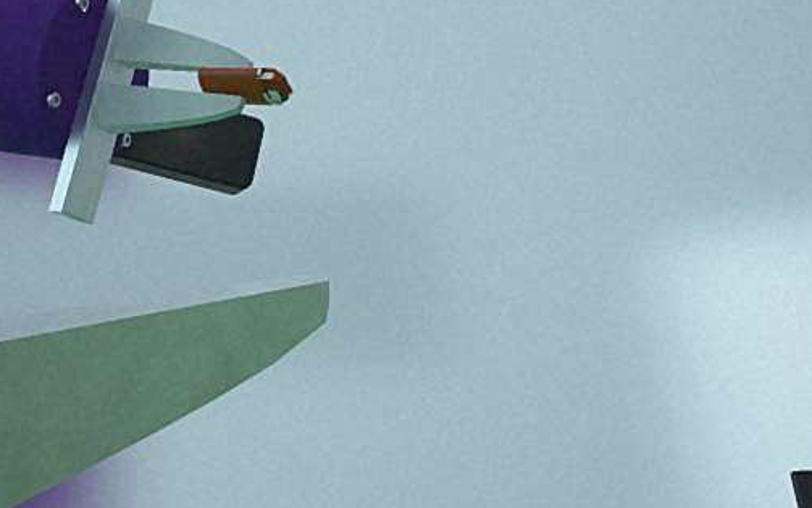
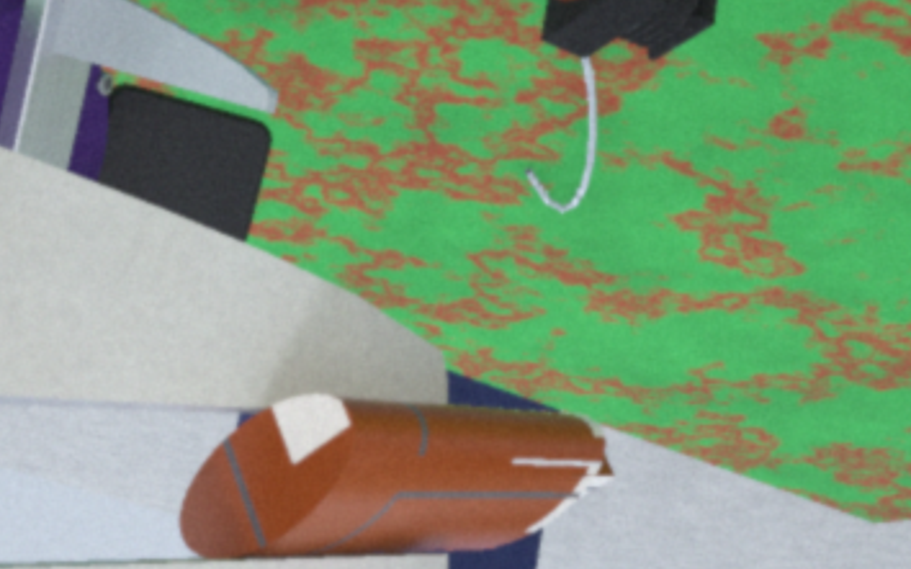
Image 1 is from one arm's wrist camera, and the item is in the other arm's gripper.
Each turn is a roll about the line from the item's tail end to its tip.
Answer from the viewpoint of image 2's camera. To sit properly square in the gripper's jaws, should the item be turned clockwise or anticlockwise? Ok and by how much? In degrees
27° clockwise
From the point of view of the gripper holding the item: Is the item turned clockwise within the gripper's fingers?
No
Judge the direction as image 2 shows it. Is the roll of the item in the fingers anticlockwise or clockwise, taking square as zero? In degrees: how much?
27° anticlockwise
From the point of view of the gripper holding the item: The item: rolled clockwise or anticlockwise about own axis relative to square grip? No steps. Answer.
Anticlockwise
